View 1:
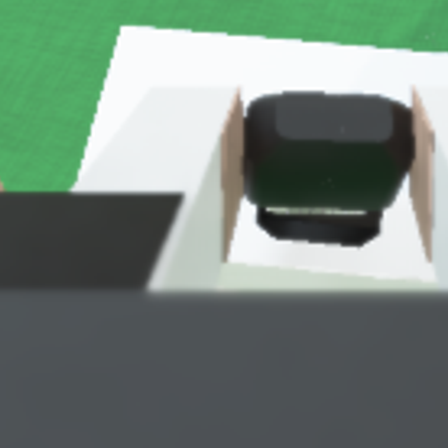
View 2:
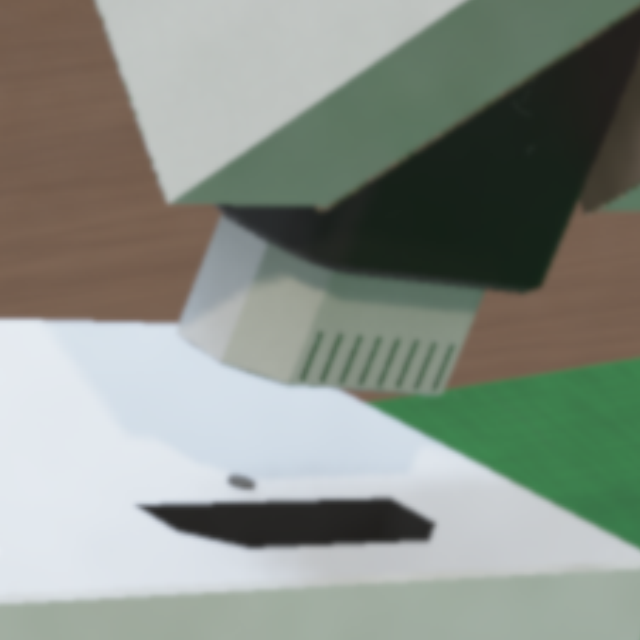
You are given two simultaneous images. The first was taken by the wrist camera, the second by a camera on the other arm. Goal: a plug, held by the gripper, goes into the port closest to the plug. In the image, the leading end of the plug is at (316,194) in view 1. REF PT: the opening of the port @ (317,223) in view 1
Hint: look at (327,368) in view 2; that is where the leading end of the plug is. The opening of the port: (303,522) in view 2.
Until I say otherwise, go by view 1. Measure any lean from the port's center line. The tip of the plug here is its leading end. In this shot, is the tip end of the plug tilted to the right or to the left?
It's tilted to the left.
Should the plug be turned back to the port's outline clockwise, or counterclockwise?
clockwise
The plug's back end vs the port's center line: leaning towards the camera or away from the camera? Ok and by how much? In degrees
towards, 6 deg
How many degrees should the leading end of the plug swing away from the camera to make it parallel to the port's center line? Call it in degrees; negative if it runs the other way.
-6
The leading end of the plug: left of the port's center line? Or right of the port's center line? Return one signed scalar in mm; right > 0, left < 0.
-0.4
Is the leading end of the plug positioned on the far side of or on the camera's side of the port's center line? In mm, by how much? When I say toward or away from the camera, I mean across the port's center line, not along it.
far side, 1.1 mm
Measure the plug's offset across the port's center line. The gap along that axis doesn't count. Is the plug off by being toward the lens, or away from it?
Away from the lens, 1.1 mm.
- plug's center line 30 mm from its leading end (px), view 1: (331,127)
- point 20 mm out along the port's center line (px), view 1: (318,176)
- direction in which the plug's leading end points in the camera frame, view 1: [-0.08, 0.51, 0.86]
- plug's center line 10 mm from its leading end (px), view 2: (383,231)
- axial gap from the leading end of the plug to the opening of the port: 10.7 mm
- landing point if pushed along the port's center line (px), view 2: (288,516)
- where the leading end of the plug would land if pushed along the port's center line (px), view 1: (315,218)
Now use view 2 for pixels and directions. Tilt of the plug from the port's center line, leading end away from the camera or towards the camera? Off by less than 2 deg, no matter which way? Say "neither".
neither
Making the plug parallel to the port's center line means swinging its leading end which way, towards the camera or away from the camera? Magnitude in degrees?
0 deg
